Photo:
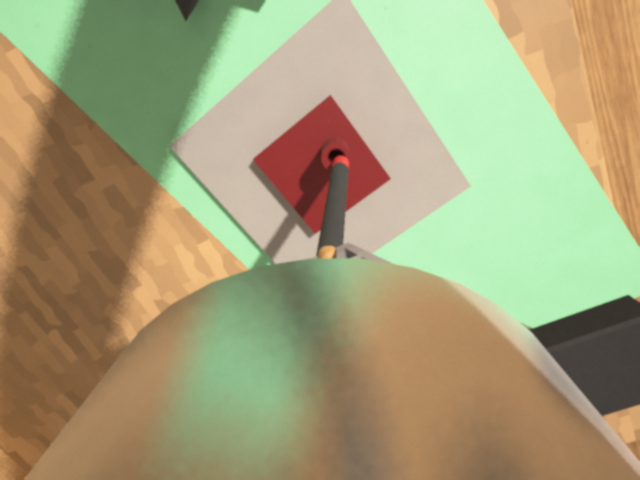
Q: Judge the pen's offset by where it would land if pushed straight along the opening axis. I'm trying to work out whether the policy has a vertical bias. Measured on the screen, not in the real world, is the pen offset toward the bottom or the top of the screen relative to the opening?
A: Bottom

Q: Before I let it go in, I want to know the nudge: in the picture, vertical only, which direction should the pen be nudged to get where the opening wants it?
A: Up

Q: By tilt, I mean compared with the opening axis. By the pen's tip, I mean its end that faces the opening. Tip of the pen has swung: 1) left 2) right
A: 2

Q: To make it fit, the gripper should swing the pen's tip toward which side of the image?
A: Left

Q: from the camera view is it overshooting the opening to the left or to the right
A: to the right

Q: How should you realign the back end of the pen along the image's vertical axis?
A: Tilt it up
